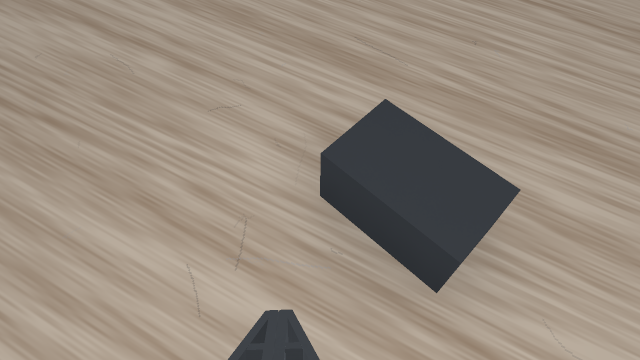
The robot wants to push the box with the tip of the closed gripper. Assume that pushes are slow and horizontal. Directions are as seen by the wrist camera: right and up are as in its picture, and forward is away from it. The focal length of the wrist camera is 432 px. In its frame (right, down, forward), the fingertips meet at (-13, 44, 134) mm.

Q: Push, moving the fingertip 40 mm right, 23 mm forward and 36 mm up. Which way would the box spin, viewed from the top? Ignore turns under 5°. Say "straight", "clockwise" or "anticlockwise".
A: straight

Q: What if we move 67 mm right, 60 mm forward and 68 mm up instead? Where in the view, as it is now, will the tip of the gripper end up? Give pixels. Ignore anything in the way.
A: (441, 126)

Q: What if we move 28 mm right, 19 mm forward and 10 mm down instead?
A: (362, 332)

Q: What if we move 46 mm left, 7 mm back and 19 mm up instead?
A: (122, 265)
